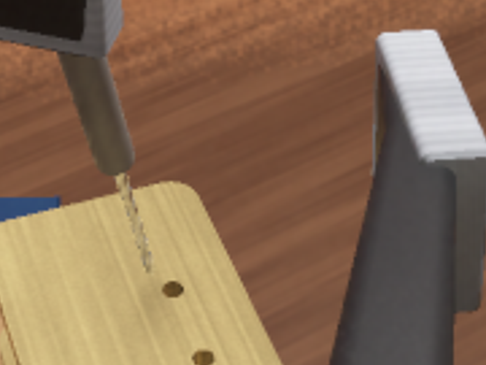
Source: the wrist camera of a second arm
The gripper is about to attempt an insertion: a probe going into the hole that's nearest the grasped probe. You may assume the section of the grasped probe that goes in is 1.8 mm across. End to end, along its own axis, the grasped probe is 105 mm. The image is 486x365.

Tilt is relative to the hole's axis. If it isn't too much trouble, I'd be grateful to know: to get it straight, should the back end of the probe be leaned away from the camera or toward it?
Away
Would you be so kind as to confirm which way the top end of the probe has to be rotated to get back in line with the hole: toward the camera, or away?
Away
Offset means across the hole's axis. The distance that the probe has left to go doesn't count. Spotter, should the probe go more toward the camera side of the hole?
Yes
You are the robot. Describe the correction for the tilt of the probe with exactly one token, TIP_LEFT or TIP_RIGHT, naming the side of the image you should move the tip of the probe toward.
TIP_LEFT
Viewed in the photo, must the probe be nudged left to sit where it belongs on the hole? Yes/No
No
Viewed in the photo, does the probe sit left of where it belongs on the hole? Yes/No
Yes
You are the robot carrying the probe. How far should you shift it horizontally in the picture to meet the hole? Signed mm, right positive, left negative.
+3.5 mm
